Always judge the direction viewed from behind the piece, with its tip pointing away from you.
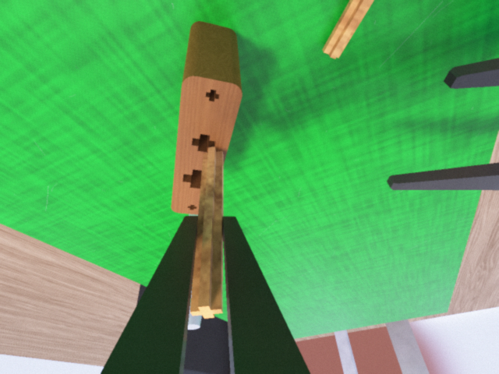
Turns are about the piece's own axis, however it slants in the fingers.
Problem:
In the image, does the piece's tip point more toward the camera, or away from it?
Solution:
away
